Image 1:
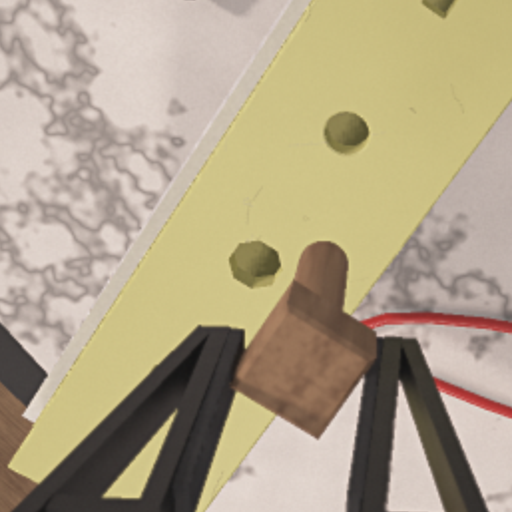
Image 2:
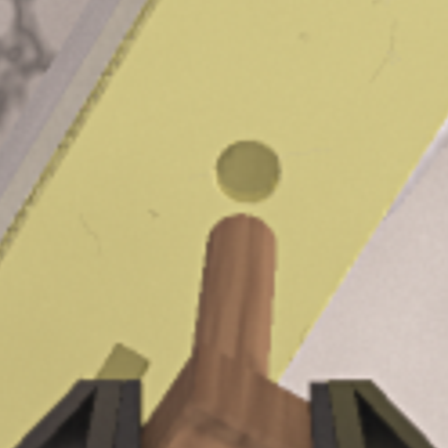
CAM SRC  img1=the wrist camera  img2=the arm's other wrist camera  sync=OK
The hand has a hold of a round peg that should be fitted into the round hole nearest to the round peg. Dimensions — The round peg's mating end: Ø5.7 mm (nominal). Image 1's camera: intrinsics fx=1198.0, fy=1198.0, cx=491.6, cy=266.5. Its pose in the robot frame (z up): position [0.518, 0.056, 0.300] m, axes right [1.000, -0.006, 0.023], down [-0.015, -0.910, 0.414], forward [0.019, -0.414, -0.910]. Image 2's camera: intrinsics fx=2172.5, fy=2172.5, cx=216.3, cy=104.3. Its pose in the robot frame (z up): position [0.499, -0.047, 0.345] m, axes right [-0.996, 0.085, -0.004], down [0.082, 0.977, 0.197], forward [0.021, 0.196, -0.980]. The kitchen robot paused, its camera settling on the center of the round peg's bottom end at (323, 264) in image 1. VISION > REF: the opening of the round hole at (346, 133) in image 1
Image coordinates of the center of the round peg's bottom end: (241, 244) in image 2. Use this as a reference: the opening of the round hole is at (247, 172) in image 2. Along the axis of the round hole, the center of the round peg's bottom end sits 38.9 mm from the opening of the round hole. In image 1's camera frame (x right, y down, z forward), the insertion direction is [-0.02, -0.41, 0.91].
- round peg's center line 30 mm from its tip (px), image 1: (307, 347)
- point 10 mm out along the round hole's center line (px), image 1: (340, 156)
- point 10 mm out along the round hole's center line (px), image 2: (248, 196)
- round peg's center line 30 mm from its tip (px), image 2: (223, 427)
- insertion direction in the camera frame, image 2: [0.00, -0.20, 0.98]
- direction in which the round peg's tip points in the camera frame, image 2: [0.05, -0.36, 0.93]
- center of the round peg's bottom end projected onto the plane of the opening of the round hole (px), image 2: (239, 142)
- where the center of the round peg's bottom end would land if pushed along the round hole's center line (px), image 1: (351, 154)

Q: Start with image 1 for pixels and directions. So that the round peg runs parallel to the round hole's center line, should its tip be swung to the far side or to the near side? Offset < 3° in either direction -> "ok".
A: near side

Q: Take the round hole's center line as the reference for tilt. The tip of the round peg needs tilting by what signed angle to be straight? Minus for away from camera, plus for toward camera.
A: +10°

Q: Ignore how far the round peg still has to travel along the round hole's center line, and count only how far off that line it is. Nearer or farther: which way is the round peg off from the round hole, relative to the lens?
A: Farther

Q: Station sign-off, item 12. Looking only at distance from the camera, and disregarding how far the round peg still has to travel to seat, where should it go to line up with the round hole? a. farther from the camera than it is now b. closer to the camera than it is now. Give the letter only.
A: b

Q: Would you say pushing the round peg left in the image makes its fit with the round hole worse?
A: No

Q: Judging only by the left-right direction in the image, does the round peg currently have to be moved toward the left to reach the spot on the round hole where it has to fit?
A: Yes

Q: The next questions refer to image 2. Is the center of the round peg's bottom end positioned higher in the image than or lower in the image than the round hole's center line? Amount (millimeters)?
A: higher, 3.0 mm

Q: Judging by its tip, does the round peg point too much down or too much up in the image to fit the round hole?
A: up

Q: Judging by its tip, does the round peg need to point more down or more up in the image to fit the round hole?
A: down
